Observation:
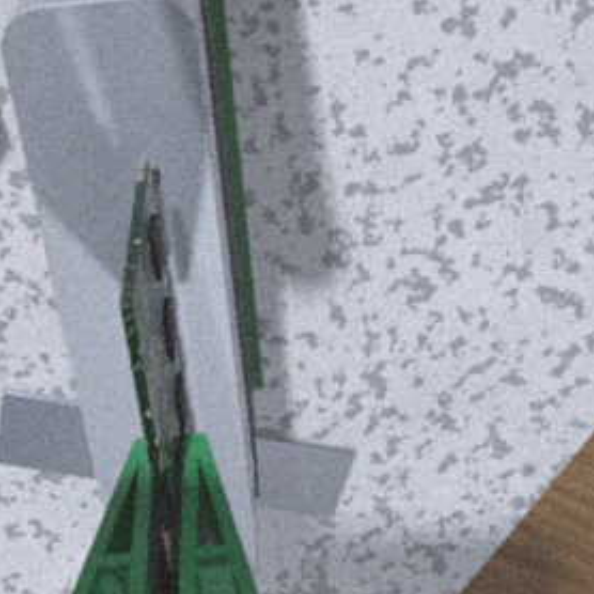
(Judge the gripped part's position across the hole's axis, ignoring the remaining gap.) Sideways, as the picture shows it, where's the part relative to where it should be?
Too far left
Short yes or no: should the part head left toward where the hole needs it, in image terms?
No
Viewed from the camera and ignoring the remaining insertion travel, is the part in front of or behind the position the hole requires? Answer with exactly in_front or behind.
in_front
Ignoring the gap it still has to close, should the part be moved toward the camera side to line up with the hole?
No
